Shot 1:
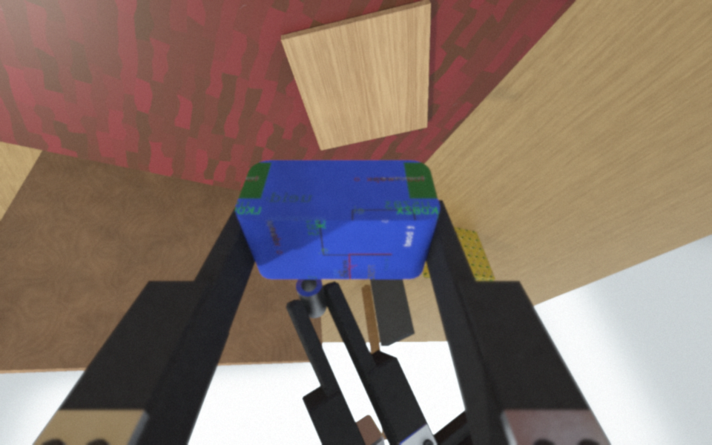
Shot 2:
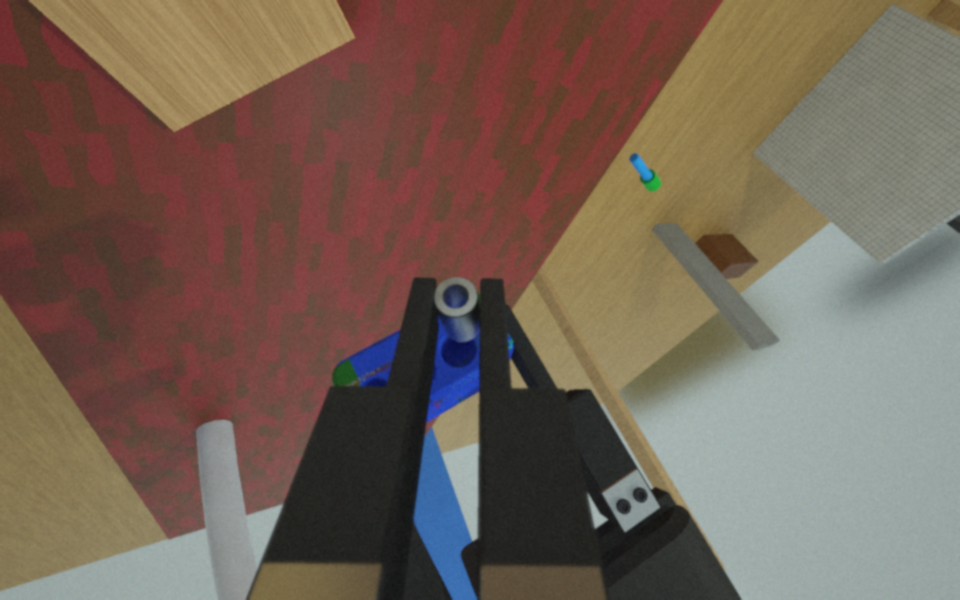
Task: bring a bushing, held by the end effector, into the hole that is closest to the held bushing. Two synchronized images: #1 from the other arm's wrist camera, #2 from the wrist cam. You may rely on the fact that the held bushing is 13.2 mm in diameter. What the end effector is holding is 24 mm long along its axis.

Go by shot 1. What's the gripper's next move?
Shift the bushing 0.31 cm right and 0.15 cm to the near side. Then push it straight in.
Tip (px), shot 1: x=308, y=284
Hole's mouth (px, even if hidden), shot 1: x=310, y=257
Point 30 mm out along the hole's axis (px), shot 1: x=316, y=291
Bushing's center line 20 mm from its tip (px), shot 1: x=314, y=303
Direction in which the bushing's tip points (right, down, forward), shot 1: [-0.03, -0.66, -0.75]
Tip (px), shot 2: x=462, y=323
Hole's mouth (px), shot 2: x=458, y=348
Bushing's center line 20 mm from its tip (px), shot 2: x=457, y=301
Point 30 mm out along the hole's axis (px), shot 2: x=453, y=324
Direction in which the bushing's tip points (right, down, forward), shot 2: [0.04, 0.38, 0.92]
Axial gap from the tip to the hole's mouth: 2.40 cm
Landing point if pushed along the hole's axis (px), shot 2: x=464, y=343
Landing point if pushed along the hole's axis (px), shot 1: x=303, y=255
